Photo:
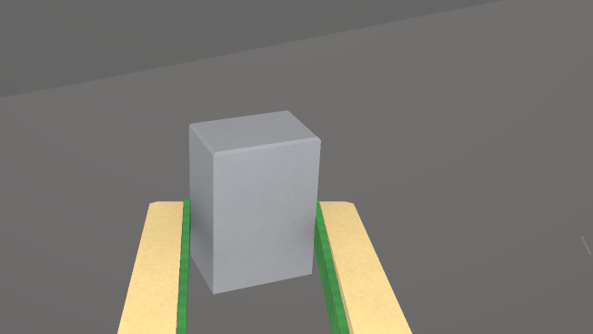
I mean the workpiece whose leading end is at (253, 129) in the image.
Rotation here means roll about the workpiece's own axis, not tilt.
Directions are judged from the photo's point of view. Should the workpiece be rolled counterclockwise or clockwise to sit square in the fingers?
clockwise
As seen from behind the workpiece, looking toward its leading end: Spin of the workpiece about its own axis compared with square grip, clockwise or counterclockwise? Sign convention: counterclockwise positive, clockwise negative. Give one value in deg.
-19
